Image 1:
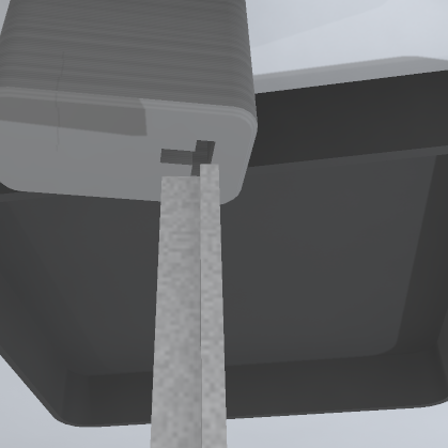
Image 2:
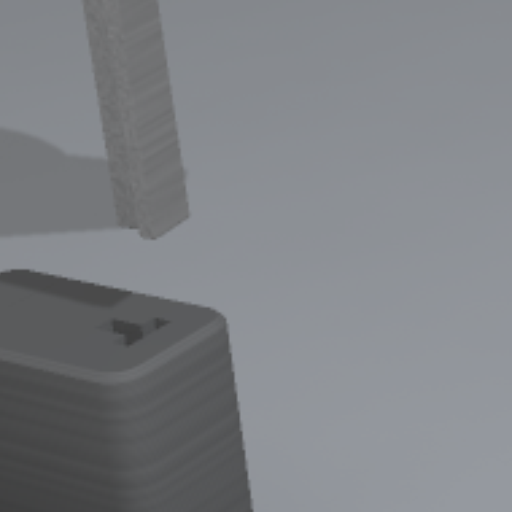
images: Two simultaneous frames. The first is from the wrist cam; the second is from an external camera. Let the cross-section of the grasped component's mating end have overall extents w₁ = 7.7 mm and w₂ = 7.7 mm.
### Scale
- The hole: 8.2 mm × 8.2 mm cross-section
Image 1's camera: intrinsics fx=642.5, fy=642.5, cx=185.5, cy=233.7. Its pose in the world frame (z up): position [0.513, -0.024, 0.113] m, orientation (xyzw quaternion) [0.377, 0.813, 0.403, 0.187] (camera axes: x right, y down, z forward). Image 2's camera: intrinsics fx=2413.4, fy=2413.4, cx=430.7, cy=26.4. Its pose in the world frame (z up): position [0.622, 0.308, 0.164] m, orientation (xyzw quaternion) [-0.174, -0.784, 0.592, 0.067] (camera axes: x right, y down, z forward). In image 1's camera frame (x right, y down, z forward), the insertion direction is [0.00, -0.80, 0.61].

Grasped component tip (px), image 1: (189,181)
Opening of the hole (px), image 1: (186,157)
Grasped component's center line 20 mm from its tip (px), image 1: (188,304)
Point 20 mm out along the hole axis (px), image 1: (186,260)
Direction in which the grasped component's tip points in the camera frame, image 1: [0.01, -0.80, 0.61]
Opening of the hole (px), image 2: (126,328)
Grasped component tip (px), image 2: (148,227)
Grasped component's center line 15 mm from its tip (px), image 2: (131,117)
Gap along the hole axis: 11.3 mm
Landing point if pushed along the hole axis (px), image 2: (160,307)
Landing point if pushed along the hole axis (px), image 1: (189,125)
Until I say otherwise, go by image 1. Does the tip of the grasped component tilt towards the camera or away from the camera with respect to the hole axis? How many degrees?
0°
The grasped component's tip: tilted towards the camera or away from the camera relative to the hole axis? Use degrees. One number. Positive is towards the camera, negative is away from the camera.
0
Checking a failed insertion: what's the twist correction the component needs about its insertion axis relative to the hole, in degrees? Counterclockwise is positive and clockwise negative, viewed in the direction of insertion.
-7°
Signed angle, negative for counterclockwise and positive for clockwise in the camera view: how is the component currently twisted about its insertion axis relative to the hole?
-7°
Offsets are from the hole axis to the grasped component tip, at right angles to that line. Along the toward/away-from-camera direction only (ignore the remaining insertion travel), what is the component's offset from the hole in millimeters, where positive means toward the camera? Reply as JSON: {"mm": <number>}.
{"mm": 7.0}
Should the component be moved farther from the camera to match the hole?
Yes
